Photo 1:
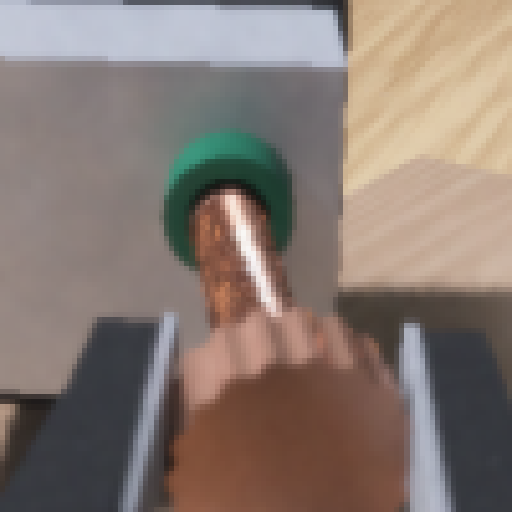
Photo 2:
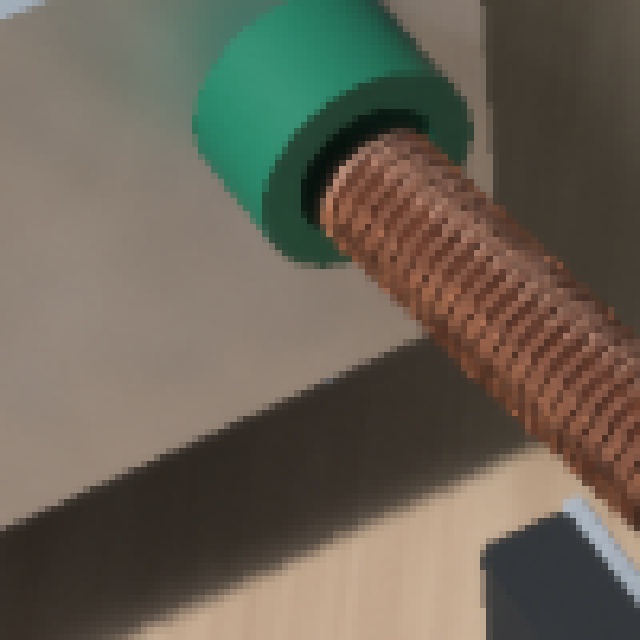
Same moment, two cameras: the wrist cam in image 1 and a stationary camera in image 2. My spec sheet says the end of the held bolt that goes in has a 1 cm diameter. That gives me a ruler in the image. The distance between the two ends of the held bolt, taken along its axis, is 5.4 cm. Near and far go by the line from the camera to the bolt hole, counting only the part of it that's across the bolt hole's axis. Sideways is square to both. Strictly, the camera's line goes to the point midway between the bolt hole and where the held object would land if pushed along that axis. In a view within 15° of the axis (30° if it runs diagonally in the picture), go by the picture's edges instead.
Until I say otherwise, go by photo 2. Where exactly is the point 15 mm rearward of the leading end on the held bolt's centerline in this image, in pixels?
[506, 310]

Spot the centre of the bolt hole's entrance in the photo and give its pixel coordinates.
[367, 171]

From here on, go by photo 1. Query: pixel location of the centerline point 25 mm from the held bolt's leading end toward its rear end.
[254, 320]

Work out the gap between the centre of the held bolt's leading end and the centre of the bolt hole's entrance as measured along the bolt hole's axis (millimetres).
1 mm

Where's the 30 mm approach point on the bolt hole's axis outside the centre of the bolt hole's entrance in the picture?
[224, 320]

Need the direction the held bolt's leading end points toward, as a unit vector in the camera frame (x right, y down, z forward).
[-0.17, -0.31, 0.94]

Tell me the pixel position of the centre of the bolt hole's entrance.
[228, 218]

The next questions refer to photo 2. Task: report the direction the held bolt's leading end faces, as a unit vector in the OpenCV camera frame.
[-0.61, -0.56, 0.56]

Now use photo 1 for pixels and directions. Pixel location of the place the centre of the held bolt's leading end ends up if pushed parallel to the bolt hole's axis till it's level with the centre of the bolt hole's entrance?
[228, 223]

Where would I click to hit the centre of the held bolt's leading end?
[228, 225]

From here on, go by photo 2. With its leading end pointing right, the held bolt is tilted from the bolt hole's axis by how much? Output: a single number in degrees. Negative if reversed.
-6

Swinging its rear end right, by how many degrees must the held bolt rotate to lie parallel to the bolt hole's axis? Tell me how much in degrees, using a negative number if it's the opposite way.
-6

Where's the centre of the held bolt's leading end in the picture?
[374, 184]

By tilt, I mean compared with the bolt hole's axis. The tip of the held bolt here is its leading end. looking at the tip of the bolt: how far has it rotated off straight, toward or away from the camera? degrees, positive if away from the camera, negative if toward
-6°

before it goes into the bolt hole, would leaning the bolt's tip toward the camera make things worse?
yes

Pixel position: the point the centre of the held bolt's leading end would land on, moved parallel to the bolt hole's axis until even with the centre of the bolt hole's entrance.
[368, 177]

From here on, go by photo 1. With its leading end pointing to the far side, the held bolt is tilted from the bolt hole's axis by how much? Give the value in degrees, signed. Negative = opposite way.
-3
